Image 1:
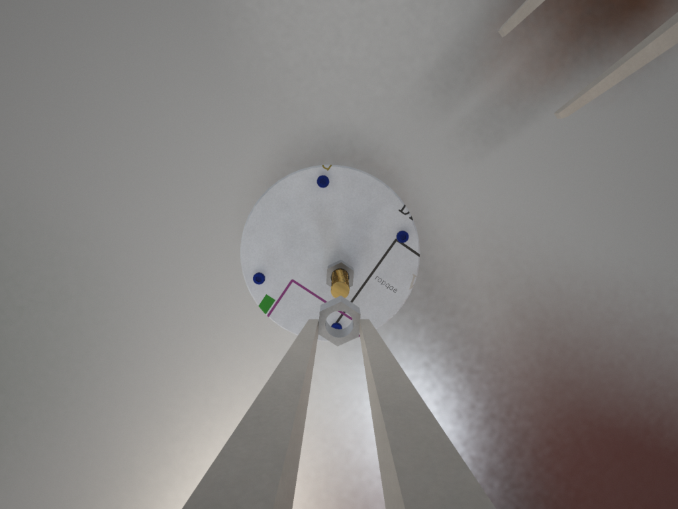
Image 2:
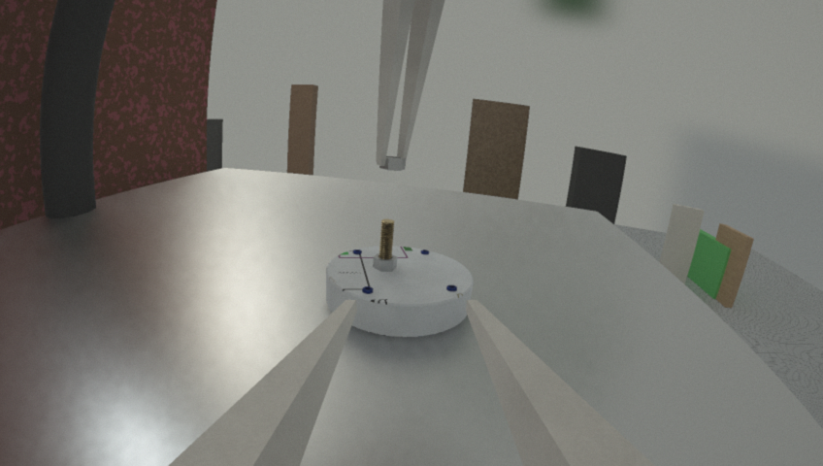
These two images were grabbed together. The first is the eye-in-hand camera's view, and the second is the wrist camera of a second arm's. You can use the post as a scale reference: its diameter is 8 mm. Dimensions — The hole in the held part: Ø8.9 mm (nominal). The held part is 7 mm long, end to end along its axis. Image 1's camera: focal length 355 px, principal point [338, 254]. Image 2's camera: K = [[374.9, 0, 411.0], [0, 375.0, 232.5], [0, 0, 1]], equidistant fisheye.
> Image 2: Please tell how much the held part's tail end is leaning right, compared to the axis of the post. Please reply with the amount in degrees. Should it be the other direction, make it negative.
0
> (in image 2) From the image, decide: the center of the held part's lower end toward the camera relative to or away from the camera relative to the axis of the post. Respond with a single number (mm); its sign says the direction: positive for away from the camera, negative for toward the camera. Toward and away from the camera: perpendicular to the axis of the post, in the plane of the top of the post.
0
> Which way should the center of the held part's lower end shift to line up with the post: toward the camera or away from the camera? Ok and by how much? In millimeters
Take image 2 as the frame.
0 mm
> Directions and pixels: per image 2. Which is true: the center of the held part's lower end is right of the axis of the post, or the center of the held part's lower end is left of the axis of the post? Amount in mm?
0 mm
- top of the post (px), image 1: [340, 290]
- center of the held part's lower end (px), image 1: [339, 316]
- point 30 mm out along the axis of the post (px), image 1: [340, 316]
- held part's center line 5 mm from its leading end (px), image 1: [339, 322]
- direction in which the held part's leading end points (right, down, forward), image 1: [0.00, -0.18, 0.98]
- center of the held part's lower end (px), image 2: [392, 169]
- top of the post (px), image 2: [388, 220]
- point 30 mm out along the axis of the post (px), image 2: [391, 169]
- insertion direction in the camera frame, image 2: [-0.09, 0.95, 0.29]
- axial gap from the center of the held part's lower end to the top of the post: 30 mm
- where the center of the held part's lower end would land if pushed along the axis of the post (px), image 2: [388, 220]
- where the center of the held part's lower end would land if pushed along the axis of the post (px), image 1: [339, 290]
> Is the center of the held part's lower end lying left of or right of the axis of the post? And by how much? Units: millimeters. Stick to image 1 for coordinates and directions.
0 mm
